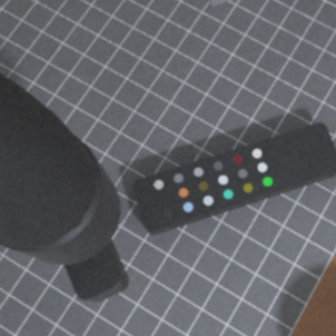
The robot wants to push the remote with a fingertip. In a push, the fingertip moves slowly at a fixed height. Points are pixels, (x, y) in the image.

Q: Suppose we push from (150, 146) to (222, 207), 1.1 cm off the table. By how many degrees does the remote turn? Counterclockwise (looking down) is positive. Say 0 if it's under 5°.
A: 30
